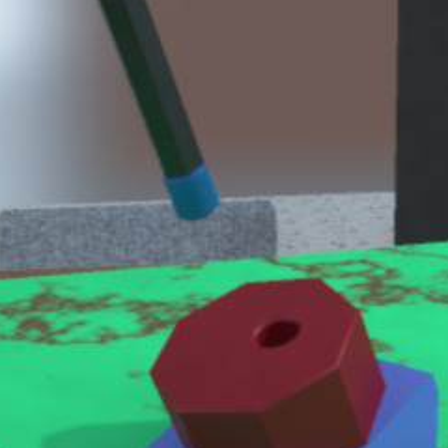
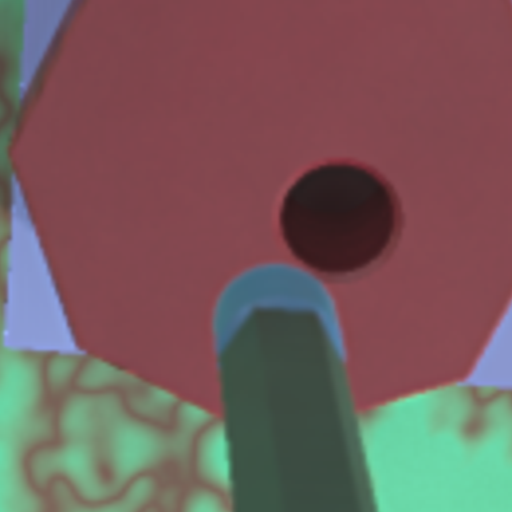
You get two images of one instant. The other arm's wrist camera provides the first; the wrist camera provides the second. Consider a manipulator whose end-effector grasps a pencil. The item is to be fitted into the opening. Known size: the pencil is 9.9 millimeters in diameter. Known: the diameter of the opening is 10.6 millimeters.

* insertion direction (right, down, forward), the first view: [0.36, 0.79, 0.49]
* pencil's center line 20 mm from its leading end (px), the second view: (287, 398)
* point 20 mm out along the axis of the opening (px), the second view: (343, 281)
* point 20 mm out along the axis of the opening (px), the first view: (249, 263)
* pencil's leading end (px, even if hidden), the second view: (274, 319)
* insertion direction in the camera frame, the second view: [0.04, -0.29, 0.96]
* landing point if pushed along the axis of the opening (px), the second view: (270, 198)
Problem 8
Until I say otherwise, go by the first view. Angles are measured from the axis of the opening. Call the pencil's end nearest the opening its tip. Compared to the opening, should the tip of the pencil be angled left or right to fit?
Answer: Right.
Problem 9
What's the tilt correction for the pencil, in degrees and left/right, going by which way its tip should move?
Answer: 1.7° right
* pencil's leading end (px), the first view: (199, 211)
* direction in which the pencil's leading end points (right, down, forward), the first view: [0.34, 0.82, 0.47]
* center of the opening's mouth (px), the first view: (276, 331)
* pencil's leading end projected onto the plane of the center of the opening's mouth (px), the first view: (254, 346)
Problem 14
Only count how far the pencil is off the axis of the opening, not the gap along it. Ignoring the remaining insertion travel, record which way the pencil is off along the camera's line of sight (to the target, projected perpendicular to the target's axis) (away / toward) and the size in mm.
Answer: Toward, 2.4 mm
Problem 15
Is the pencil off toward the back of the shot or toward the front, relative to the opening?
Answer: Toward the front
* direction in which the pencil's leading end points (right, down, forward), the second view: [0.00, -0.29, 0.96]
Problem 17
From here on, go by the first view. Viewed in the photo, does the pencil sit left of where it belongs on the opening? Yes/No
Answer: Yes
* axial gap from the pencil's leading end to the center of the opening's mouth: 38.5 mm
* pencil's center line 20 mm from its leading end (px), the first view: (169, 130)
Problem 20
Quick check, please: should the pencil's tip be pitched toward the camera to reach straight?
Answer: No
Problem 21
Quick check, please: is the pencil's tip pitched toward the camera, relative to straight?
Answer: Yes
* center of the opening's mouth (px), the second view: (337, 220)
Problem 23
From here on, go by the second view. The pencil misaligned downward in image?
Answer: No
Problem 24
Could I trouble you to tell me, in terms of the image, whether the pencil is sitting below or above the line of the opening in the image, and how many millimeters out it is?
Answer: Above, 2.1 mm
